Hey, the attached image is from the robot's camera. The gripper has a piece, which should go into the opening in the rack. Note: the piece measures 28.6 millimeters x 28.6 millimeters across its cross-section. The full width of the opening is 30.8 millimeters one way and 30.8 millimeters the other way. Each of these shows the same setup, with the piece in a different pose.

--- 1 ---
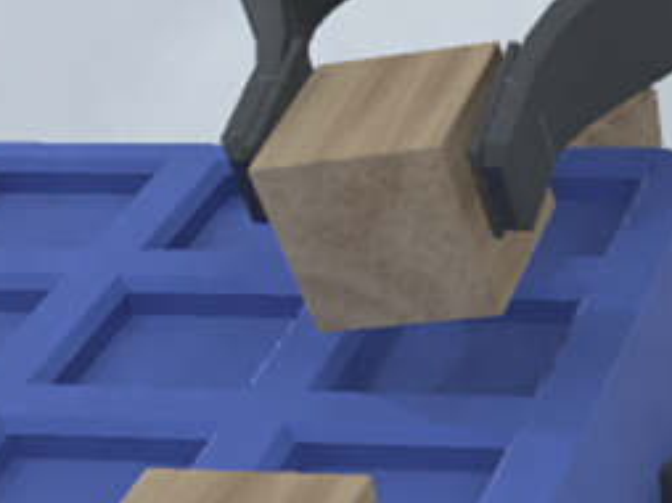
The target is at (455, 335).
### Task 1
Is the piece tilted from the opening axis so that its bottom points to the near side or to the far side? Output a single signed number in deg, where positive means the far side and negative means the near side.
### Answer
3
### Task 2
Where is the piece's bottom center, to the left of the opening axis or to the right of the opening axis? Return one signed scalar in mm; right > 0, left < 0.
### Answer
-0.7
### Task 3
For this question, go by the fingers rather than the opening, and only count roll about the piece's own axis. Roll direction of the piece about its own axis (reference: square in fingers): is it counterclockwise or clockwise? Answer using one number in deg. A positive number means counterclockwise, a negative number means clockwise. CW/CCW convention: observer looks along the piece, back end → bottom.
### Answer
0
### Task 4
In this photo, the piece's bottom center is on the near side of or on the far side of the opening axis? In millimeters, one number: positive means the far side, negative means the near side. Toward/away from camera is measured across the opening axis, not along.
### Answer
-2.7
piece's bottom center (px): (439, 268)
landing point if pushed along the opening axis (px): (452, 344)
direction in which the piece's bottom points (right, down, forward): [0.23, 0.77, 0.60]

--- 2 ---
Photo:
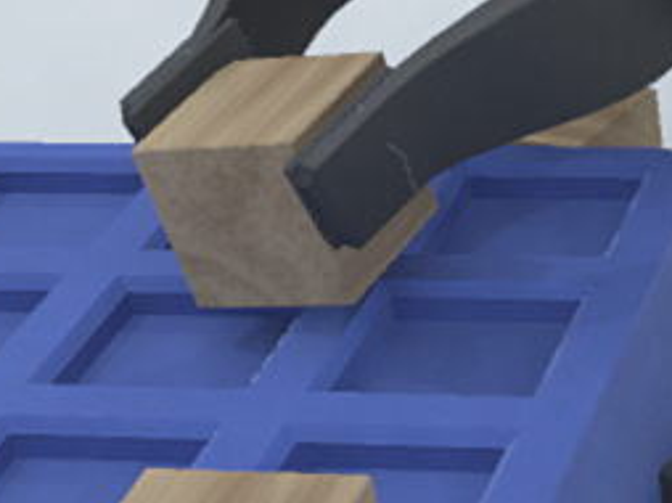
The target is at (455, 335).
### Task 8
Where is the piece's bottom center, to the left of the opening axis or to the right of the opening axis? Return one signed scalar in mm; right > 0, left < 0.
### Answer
-17.9
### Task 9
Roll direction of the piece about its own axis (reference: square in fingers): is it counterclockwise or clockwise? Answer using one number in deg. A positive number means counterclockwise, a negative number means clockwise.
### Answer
20
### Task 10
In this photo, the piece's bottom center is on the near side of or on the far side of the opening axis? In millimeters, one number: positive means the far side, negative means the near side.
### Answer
26.3
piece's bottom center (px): (320, 258)
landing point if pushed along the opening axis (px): (324, 277)
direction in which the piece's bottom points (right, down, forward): [0.23, 0.80, 0.56]

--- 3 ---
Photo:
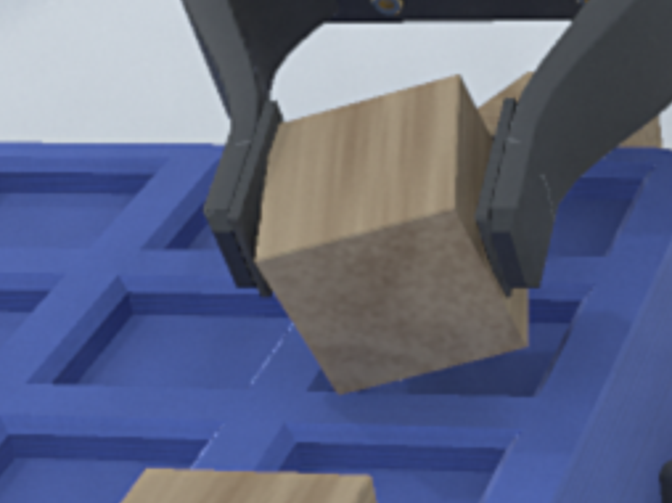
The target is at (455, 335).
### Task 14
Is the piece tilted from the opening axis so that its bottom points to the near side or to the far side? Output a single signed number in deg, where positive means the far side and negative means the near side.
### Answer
14
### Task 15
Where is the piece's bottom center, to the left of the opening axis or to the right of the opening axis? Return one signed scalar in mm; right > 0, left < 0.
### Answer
-2.0
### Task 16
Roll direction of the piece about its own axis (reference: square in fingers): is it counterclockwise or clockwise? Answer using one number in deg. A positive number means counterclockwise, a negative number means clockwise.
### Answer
10
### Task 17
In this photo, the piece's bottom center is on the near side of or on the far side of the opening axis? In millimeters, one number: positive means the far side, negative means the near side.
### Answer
-4.4
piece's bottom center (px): (436, 303)
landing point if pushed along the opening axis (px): (444, 351)
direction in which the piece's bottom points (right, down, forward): [0.27, 0.62, 0.74]

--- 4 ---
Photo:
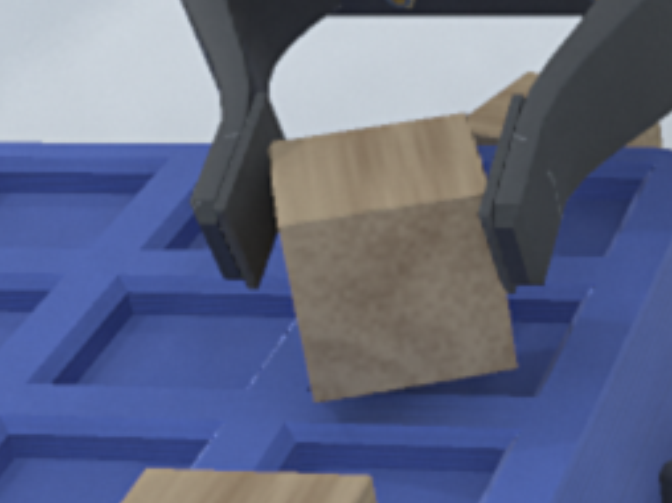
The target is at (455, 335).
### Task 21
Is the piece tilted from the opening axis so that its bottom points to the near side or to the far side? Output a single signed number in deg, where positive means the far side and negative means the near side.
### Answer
0
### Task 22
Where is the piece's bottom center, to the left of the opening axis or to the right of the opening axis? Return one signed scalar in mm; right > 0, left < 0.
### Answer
-7.1
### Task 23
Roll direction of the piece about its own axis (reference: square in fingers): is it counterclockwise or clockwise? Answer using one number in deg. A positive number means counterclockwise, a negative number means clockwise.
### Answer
23
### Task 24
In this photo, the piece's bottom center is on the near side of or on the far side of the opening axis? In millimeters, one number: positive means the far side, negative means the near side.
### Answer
-7.8
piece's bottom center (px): (407, 340)
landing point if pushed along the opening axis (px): (411, 367)
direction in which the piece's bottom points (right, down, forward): [0.07, 0.84, 0.54]
